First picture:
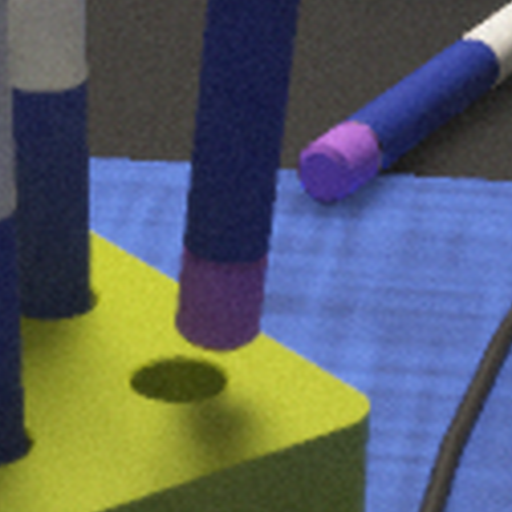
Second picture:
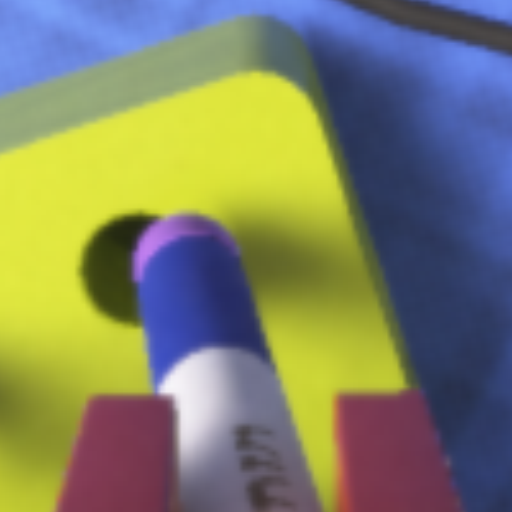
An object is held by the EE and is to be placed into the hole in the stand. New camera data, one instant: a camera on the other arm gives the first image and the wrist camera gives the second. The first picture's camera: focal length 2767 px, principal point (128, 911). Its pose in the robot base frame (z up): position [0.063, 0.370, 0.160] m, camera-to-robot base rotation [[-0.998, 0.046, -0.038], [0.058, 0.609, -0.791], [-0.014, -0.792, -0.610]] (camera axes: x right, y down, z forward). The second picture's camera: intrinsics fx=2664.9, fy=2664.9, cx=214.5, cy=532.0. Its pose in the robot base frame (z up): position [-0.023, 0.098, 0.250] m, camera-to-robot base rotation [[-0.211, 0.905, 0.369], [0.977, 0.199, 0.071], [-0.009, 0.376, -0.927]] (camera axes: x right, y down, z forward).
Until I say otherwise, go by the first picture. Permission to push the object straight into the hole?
No. Swing the object's back end 5.4° left and 2.5° to the far side, pivoting on its leading end. Shift the object 3.9 mm left and 3.1 mm to the far side. Then guide it straight in.
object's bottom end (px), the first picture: (216, 336)
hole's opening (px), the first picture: (178, 378)
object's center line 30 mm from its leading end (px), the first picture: (246, 60)
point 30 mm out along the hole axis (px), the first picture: (177, 106)
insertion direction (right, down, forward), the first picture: [0.01, 0.79, 0.61]
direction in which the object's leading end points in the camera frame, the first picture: [-0.08, 0.76, 0.64]
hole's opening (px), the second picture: (140, 272)
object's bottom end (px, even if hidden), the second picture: (186, 261)
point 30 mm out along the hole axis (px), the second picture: (127, 383)
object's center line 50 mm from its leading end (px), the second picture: (223, 415)
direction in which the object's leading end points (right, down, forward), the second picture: [-0.06, -0.30, 0.95]
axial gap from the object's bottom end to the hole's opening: 6.5 mm
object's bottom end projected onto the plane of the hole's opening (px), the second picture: (188, 240)
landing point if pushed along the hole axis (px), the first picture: (215, 392)
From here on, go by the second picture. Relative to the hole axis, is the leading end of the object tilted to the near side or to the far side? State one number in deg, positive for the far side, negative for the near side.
4.8
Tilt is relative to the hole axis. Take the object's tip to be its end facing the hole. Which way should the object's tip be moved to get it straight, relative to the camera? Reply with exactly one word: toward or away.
toward
